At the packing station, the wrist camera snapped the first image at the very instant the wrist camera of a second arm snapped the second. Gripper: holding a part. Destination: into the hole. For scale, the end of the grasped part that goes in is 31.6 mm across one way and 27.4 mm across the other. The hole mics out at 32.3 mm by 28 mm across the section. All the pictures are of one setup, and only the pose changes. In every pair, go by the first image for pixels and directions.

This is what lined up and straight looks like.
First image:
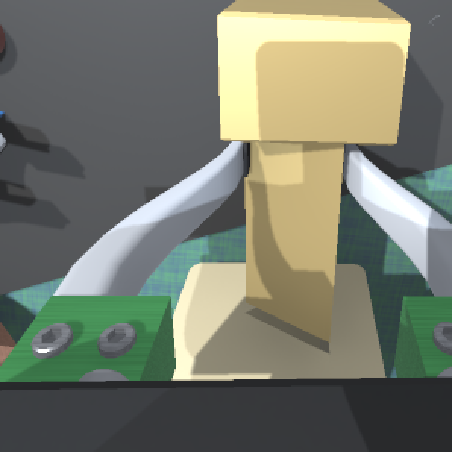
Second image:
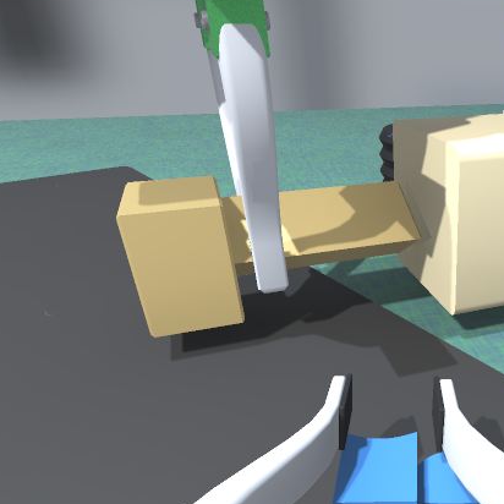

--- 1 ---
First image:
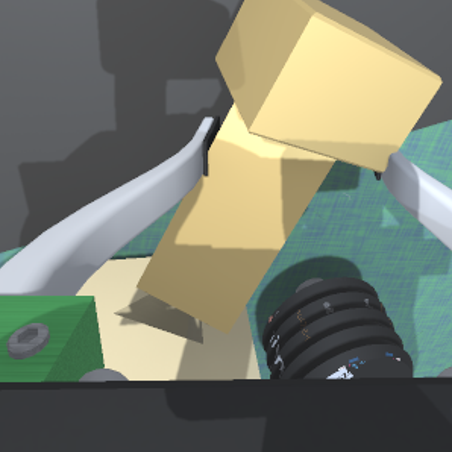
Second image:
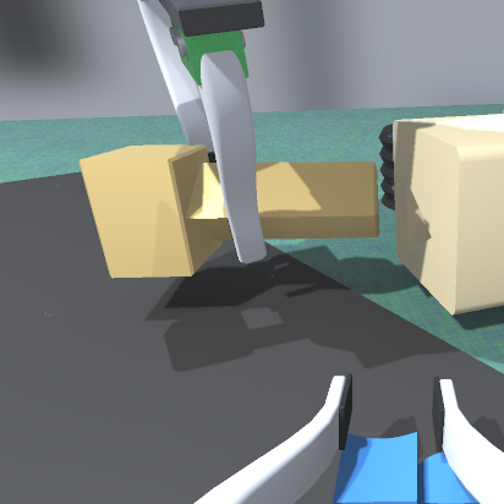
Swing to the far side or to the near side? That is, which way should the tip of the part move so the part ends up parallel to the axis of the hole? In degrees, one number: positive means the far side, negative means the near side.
3
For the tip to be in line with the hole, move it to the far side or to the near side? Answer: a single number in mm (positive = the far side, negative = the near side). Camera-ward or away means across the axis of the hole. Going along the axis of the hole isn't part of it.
7.2
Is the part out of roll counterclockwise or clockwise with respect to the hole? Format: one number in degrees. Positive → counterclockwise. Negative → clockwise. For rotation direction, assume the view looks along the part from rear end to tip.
4

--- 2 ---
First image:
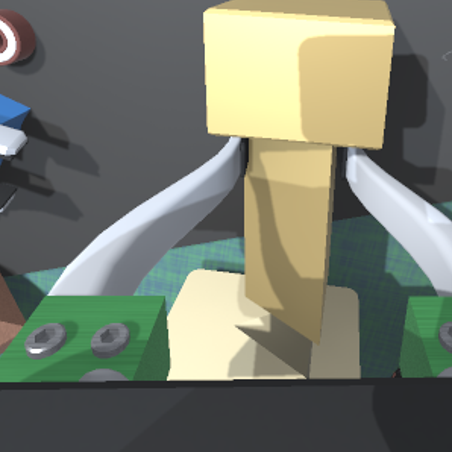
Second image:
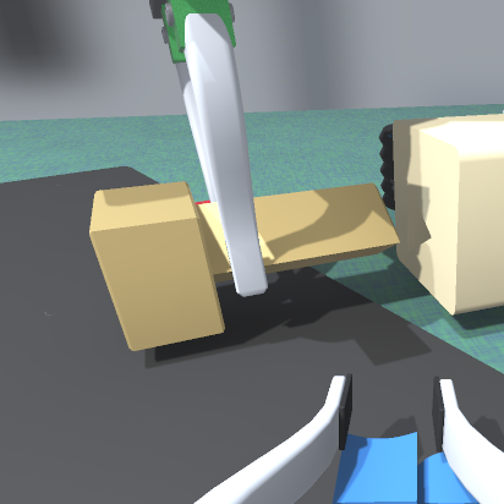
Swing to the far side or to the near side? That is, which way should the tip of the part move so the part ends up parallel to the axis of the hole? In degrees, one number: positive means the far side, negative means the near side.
1
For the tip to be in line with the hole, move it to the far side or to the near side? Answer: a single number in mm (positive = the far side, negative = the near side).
-0.6
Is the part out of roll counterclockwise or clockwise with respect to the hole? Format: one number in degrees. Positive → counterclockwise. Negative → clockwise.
-2

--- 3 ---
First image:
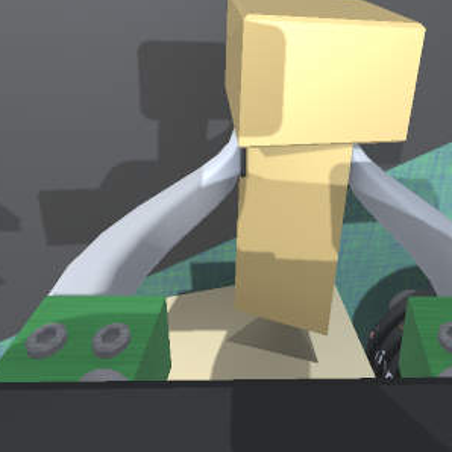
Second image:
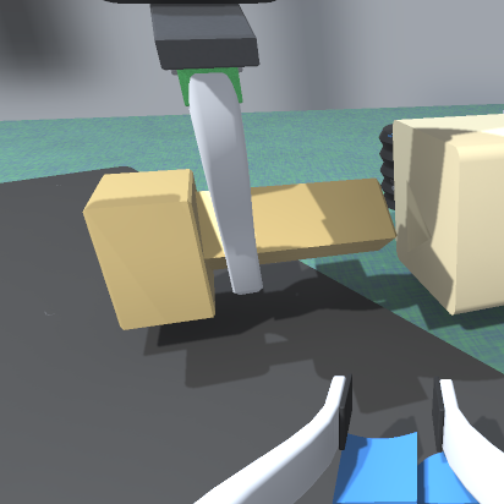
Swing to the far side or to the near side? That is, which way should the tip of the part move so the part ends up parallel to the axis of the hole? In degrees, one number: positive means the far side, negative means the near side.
0
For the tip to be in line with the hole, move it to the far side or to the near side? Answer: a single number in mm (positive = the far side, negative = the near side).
0.6
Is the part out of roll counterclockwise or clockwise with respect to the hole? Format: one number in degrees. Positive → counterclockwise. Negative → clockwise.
-1

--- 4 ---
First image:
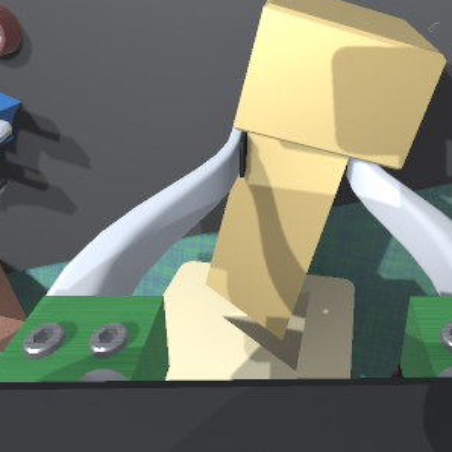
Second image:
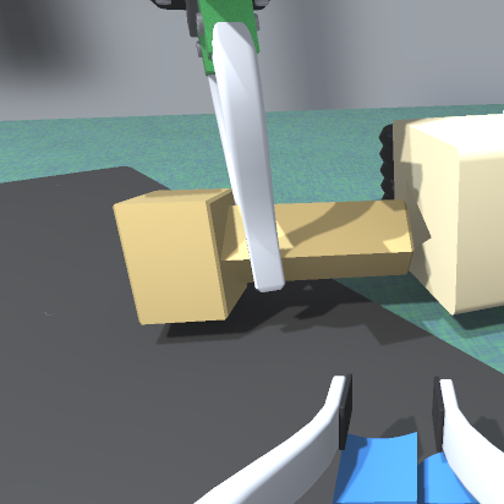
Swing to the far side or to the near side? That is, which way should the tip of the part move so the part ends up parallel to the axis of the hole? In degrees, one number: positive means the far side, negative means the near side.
-3
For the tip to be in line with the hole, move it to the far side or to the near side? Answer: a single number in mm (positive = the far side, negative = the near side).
-6.4
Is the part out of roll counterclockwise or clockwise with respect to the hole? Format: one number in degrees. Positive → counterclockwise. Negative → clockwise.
9

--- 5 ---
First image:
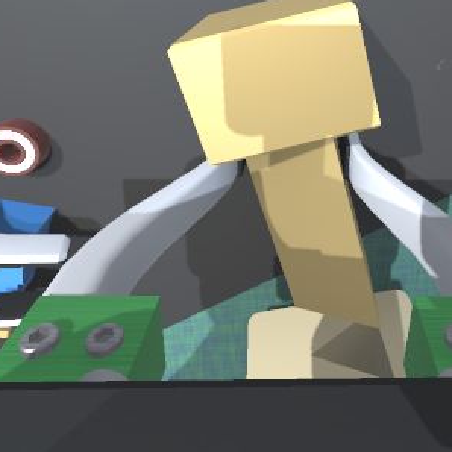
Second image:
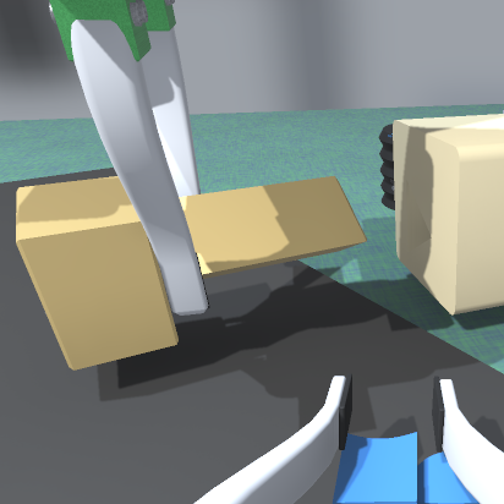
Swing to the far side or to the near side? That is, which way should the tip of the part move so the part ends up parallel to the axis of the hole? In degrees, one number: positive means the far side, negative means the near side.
-1
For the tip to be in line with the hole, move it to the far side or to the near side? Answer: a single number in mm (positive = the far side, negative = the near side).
5.4
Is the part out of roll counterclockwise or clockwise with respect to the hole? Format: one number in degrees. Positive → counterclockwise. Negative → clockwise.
-5
